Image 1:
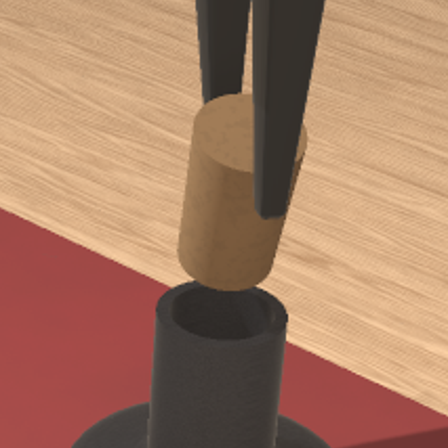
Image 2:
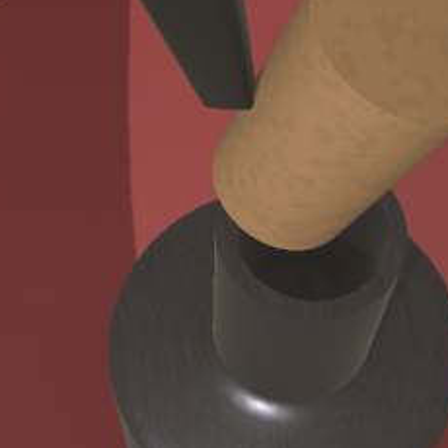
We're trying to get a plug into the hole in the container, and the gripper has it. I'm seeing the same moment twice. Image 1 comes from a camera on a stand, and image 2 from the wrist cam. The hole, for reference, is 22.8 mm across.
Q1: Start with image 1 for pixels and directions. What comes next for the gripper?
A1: Swing the plug's rear end 5° left and 17° away from the camera, pivoting on its tip. Shift the plug 5.1 mm toward the camera. Then push it straight in.
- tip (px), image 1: (225,255)
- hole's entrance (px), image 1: (221,312)
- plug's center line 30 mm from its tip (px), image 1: (245,156)
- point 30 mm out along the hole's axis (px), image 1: (231,190)
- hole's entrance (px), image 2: (312,230)
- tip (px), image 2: (284,180)
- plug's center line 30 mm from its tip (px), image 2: (380,64)
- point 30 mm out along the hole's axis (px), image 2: (335,117)
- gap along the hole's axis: 11.4 mm
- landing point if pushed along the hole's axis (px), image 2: (279,219)
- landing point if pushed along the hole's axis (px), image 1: (221,300)
